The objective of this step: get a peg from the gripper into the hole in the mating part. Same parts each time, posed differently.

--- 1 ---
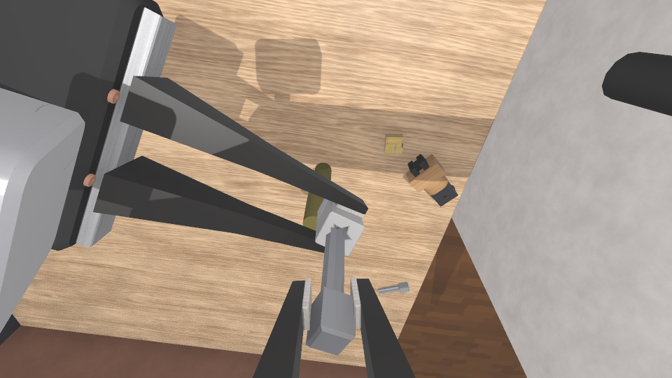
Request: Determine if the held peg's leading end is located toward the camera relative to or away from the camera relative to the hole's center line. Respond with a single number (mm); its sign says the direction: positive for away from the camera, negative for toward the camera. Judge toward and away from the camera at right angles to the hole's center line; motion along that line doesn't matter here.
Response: -2.4
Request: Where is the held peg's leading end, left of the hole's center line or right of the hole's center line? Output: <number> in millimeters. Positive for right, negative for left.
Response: -1.7
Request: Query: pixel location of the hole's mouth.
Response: (339, 234)
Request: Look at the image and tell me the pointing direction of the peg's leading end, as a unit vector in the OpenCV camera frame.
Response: [0.03, -0.52, 0.85]
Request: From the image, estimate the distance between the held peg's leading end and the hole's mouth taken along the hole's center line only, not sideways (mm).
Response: 3.4

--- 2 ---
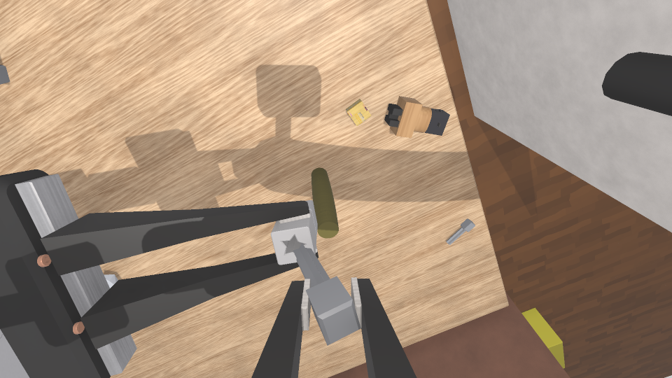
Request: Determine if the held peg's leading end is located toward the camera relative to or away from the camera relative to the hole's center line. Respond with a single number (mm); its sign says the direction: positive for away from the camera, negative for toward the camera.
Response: 0.3
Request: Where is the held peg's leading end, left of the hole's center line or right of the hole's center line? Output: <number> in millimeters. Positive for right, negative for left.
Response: 4.4
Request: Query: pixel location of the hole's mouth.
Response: (293, 246)
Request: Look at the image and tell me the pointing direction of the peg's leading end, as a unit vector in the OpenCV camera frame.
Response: [-0.34, -0.22, 0.92]
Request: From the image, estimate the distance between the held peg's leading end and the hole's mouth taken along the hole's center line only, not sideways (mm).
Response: 3.1

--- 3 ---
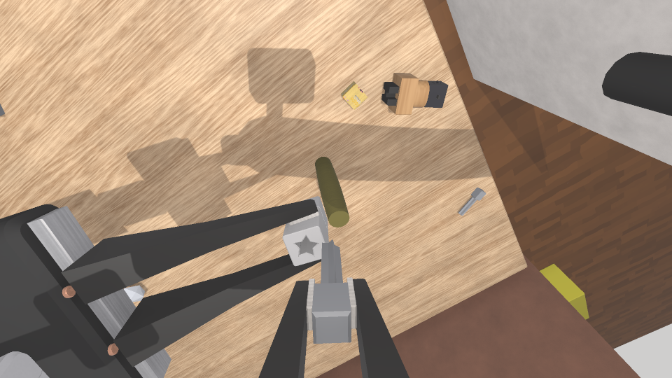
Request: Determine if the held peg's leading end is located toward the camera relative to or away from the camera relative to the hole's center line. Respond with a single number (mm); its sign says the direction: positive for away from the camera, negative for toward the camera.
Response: -1.0
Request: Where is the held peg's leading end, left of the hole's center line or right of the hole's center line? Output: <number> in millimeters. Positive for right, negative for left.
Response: 10.8
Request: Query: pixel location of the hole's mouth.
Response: (306, 247)
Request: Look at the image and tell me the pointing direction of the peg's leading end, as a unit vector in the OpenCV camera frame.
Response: [-0.03, -0.28, 0.96]
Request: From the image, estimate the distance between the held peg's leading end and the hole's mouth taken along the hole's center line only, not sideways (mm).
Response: 2.1

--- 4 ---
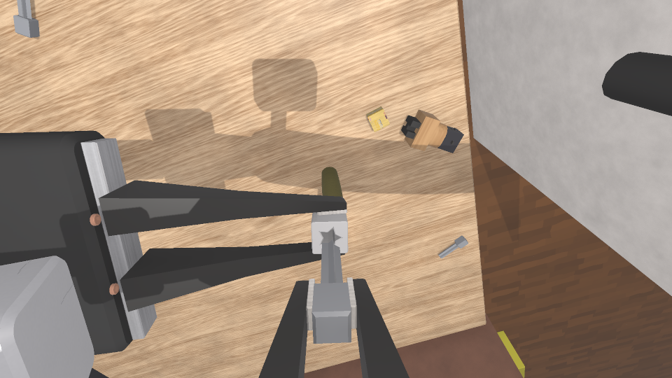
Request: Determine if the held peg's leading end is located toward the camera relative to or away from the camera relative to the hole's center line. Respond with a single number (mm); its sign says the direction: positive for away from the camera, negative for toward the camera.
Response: 0.0
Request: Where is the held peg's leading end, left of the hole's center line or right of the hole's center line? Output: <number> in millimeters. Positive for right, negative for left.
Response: 0.0
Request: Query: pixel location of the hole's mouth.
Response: (329, 238)
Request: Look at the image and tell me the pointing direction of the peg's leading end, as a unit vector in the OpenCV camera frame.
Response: [-0.03, -0.28, 0.96]
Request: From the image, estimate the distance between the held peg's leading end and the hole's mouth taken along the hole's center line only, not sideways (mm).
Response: 9.4

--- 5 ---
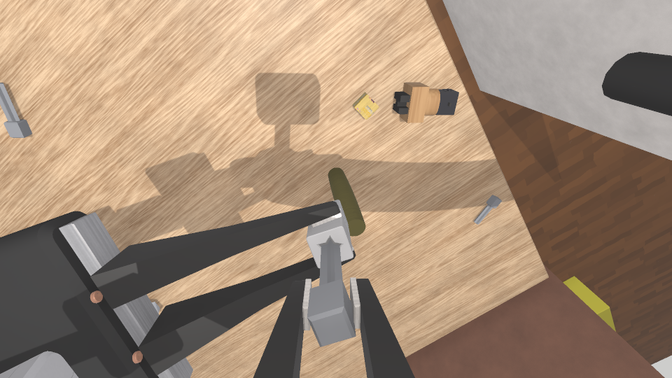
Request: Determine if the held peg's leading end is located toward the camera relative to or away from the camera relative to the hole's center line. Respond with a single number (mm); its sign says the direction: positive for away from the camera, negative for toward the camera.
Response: -0.1
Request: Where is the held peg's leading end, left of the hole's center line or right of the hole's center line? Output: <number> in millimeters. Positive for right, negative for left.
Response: 0.2
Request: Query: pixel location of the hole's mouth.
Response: (330, 248)
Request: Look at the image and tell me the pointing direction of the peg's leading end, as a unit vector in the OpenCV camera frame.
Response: [-0.03, -0.28, 0.96]
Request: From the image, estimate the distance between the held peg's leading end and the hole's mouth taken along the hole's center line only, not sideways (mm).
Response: 0.2

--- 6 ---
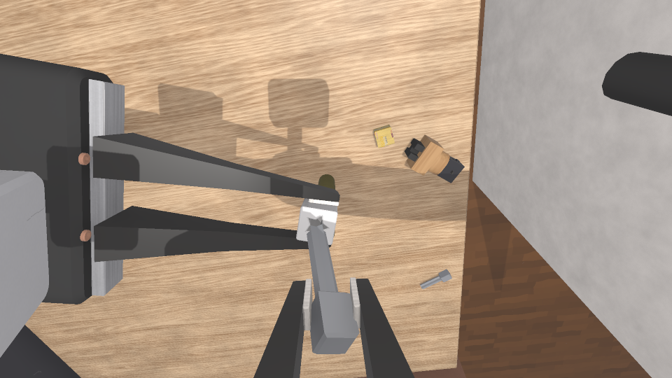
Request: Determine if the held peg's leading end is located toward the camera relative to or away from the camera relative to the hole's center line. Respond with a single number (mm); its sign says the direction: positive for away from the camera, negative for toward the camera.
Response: -2.0
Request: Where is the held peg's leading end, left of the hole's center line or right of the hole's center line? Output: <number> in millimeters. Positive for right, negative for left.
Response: 0.2
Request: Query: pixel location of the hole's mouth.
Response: (316, 226)
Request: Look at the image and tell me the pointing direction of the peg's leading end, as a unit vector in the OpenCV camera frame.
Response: [-0.18, -0.58, 0.80]
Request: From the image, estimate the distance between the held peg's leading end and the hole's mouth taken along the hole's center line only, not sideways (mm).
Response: 10.9

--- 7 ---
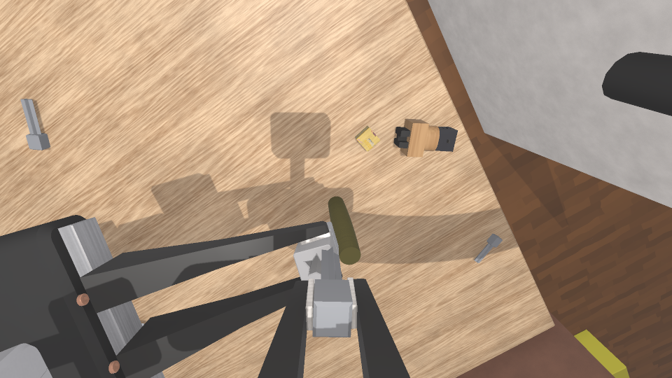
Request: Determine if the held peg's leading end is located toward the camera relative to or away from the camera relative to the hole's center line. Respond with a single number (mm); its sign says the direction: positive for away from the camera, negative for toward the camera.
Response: -6.1
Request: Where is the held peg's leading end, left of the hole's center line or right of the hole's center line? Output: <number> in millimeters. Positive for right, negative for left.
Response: 5.4
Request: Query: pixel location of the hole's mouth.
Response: (316, 266)
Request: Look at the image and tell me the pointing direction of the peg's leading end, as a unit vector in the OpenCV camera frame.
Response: [-0.04, -0.16, 0.99]
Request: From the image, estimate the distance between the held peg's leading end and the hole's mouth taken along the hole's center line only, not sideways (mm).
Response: 0.3
